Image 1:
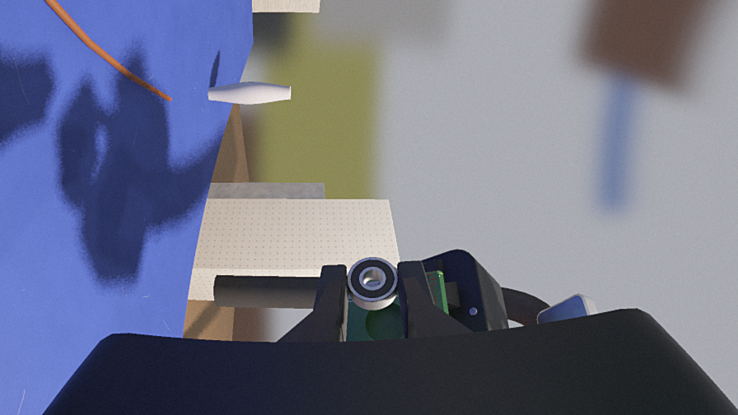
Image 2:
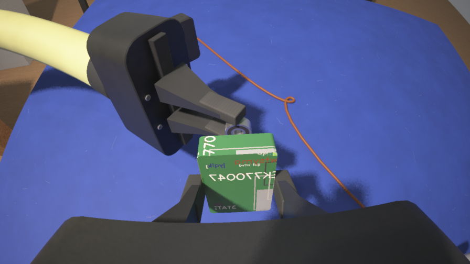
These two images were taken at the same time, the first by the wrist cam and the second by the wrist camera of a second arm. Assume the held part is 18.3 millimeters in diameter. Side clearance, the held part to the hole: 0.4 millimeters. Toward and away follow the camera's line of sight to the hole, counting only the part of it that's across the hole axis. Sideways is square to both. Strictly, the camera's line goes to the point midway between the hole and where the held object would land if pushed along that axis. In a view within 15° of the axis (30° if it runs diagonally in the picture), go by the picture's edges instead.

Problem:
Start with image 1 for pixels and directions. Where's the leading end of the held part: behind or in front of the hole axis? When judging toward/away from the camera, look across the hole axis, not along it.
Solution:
Behind

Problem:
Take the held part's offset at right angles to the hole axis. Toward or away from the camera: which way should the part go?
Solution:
Toward the camera

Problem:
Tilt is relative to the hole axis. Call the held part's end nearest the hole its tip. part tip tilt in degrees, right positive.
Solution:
-10

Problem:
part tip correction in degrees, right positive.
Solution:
10
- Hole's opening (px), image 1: (386,322)
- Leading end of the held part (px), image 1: (373,287)
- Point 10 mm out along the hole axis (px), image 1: (382,315)
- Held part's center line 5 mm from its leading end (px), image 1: (372,281)
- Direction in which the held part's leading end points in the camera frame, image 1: [0.03, 0.62, 0.78]
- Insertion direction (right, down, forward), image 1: [0.20, 0.56, 0.81]
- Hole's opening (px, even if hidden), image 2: (232,166)
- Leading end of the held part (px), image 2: (238,133)
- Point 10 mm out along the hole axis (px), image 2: (232,154)
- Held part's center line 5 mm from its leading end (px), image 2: (238,127)
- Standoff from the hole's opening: 30.5 mm
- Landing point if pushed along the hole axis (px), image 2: (240,166)
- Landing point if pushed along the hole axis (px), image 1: (386,312)
